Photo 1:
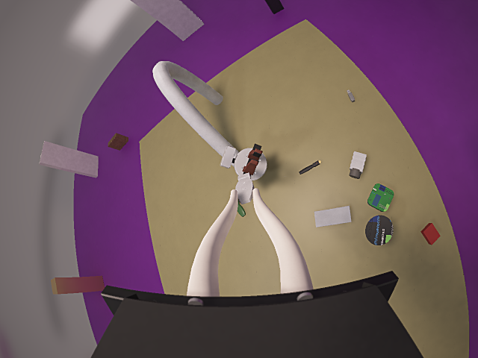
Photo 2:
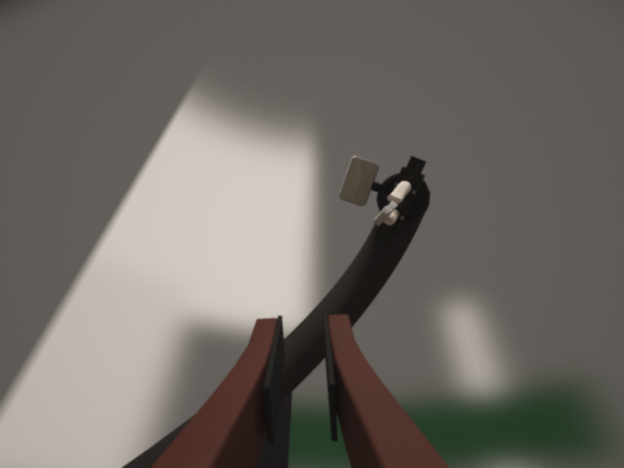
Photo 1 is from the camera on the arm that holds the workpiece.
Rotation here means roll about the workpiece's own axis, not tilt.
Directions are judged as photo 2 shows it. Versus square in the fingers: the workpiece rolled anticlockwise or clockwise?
clockwise
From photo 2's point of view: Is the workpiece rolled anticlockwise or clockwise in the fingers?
clockwise
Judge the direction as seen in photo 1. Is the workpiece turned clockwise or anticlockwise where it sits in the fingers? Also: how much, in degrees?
16 degrees anticlockwise
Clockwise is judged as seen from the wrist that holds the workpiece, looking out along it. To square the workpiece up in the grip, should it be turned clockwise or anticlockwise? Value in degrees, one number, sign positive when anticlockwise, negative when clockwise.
-16
